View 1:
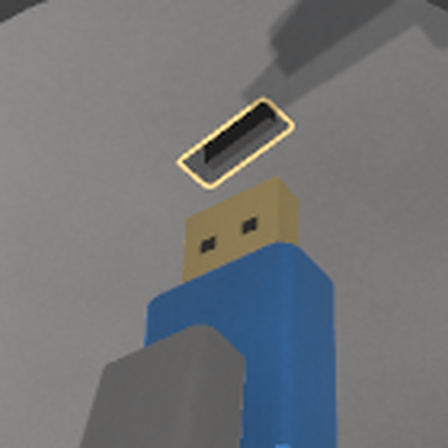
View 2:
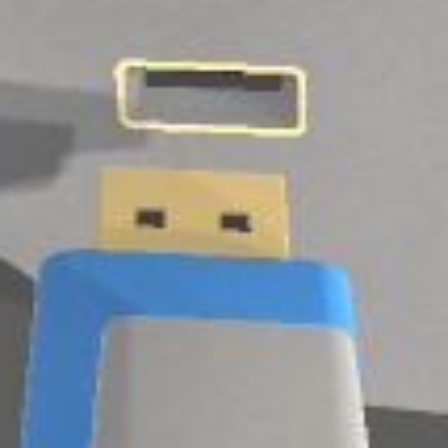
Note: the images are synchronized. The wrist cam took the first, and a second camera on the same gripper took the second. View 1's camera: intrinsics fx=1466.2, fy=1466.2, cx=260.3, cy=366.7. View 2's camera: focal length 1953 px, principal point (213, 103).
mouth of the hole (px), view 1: (235, 144)
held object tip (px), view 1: (242, 208)
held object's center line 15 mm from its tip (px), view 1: (239, 316)
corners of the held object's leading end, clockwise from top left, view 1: (184, 217), (276, 173), (300, 198), (209, 241)
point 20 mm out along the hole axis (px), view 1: (247, 263)
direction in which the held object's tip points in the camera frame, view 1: [0.01, -0.79, 0.61]
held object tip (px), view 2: (189, 195)
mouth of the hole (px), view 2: (211, 97)
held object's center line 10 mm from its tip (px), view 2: (190, 291)
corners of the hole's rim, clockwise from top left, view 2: (122, 66), (298, 73), (299, 129), (126, 121)
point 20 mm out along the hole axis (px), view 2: (172, 281)
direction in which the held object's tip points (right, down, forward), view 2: [-0.01, -0.55, 0.83]
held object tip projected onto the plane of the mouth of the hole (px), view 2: (210, 97)
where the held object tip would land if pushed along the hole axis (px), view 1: (236, 143)
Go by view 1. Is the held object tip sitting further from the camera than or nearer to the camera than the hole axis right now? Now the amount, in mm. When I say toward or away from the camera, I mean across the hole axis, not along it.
0.0 mm
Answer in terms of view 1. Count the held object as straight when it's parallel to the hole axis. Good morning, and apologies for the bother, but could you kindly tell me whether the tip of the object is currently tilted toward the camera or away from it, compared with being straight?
Toward
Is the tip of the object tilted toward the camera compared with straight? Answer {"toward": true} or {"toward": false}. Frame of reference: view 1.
{"toward": true}
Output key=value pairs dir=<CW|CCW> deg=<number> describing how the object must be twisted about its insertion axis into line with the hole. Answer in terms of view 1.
dir=CCW deg=6
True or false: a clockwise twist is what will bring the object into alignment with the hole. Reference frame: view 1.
False
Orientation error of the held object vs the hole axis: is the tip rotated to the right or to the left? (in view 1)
right
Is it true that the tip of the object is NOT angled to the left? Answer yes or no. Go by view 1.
yes
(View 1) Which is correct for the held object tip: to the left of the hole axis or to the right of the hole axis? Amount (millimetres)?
0.0 mm
